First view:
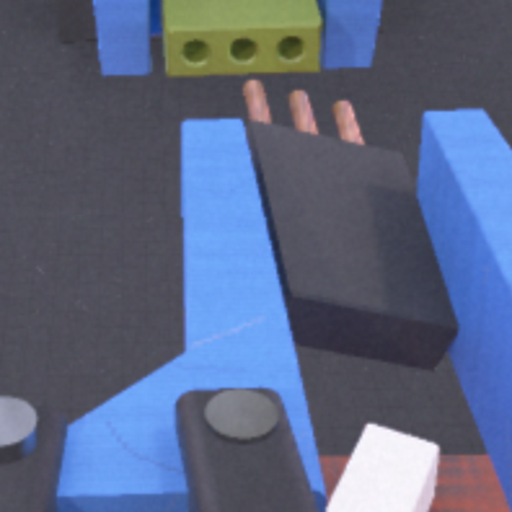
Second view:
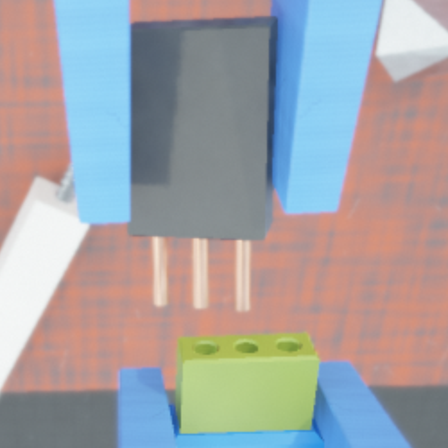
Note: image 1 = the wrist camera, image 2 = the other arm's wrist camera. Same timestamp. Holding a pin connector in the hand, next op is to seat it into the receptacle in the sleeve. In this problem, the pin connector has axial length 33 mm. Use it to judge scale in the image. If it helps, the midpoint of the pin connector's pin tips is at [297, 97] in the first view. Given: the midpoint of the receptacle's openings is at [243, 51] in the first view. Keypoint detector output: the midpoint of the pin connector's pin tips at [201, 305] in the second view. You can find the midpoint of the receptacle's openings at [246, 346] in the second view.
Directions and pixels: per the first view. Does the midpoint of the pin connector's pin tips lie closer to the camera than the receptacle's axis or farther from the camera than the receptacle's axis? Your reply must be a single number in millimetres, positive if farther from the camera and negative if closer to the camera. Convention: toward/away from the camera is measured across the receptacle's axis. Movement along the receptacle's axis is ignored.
+4.5
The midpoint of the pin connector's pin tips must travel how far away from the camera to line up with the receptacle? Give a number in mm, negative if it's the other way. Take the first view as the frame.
-4.5
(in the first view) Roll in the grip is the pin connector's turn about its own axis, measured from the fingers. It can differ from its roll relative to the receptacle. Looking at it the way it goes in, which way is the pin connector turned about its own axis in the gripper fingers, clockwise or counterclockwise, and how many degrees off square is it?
20° clockwise
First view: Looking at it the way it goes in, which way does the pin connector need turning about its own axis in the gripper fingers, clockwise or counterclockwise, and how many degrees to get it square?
20° counterclockwise
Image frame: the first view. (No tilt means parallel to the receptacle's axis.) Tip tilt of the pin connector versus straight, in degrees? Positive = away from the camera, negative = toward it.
-5°
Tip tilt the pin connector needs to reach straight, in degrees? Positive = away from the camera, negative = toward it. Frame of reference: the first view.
+5°
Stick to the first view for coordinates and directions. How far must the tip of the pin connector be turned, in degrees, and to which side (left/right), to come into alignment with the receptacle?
2 degrees, right
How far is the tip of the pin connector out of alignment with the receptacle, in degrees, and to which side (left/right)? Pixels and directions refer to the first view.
2 degrees, left
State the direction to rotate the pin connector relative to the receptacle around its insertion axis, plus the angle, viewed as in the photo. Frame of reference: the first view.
counterclockwise, 20°
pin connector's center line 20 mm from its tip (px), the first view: [334, 227]
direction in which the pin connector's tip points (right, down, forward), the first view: [-0.03, -0.59, 0.80]
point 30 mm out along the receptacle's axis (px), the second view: [266, 104]
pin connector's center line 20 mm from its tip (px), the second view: [198, 146]
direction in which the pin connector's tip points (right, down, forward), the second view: [0.09, 0.88, 0.46]
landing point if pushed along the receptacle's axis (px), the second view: [199, 333]
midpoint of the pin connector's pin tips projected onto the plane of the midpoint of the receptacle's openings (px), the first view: [292, 77]
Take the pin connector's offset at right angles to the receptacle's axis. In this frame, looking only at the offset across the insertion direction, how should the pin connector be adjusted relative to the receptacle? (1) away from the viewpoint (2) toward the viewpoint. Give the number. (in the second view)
2
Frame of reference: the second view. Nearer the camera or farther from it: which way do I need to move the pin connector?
Nearer the camera.
